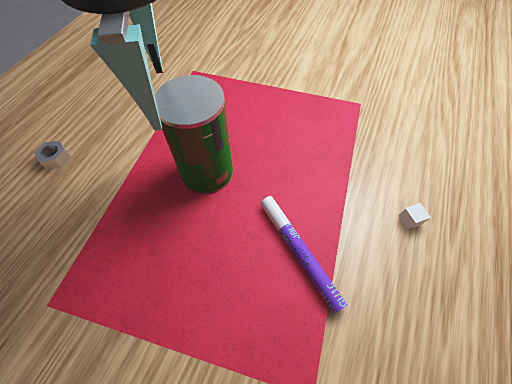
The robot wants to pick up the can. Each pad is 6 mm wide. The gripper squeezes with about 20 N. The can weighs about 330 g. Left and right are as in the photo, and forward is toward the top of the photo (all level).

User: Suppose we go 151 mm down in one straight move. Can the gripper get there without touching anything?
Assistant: No
